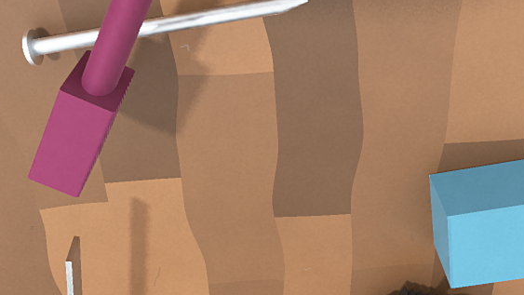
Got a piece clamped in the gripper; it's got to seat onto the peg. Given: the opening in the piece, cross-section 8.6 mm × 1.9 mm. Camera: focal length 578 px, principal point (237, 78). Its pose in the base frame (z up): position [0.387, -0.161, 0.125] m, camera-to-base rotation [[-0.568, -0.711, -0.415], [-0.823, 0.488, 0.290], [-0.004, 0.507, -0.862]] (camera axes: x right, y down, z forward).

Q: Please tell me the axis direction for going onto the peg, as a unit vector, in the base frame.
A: [-0.76, 0.65, 0.00]
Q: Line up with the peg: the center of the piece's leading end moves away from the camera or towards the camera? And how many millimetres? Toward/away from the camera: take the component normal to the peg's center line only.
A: Away, 1.4 mm
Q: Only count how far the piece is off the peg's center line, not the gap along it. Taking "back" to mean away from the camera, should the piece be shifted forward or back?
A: back
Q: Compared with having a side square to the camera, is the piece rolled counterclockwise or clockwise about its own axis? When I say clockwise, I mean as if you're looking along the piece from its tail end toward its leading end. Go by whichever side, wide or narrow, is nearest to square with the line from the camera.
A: Clockwise
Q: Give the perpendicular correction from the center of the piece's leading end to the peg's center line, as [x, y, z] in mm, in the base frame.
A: [0.0, 0.0, -1.4]
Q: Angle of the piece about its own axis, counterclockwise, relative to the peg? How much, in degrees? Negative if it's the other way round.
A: -4
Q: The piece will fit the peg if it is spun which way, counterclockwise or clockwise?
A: counterclockwise
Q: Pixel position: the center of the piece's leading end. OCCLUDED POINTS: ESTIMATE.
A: (66, 163)
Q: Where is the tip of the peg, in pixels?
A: (72, 248)
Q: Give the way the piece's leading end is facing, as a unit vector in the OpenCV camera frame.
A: [-0.42, 0.79, 0.45]
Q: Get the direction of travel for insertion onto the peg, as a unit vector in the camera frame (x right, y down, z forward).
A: [-0.10, 0.86, 0.50]
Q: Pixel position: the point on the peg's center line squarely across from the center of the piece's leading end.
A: (67, 159)
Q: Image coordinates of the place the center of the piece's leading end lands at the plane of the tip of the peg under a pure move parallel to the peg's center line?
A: (71, 253)
